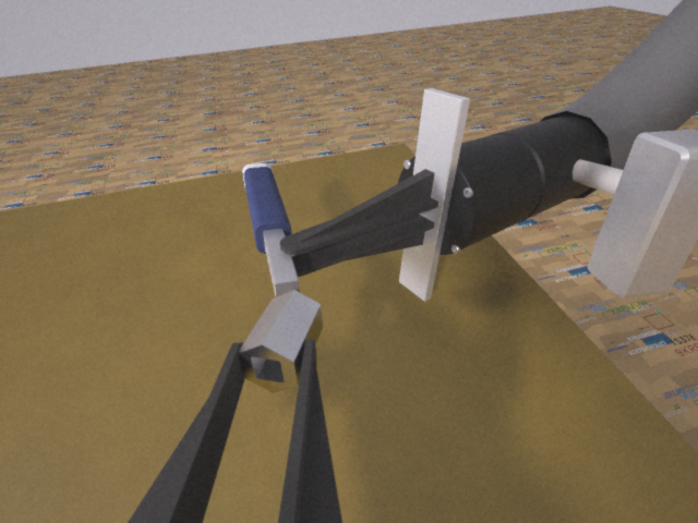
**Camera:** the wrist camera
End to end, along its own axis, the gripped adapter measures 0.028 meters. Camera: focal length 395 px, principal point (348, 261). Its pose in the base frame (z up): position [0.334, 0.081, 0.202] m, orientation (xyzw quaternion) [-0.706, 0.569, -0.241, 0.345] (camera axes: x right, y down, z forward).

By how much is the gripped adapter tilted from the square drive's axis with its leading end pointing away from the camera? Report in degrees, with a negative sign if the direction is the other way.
+7.0
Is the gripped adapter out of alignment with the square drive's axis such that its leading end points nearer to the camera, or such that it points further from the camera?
Further
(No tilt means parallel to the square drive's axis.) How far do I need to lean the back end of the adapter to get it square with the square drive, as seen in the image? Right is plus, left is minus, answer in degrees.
28.9°
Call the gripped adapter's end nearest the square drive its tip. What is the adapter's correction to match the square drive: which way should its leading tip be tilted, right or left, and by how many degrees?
Left, 28.9 degrees
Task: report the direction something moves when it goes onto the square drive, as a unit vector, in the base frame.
[0.86, 0.50, -0.06]
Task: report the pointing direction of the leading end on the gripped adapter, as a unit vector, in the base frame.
[0.99, 0.01, -0.14]
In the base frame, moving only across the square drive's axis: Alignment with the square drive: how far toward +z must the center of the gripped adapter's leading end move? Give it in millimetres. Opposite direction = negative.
0
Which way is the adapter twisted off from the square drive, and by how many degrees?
Counterclockwise, 4.8°
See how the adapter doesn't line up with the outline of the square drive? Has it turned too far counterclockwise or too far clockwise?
counterclockwise
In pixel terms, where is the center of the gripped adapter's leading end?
(298, 312)
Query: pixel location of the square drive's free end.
(287, 291)
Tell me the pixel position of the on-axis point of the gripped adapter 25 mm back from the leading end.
(272, 361)
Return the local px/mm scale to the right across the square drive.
2.6
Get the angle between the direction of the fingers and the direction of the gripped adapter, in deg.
14.5°
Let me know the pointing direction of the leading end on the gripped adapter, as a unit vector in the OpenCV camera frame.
[0.23, -0.53, 0.82]
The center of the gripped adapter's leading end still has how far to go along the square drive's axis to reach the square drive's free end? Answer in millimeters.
13 mm
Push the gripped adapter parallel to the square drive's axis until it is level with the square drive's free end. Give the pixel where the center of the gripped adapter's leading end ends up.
(292, 290)
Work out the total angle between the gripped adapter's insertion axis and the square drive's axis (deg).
29.6°
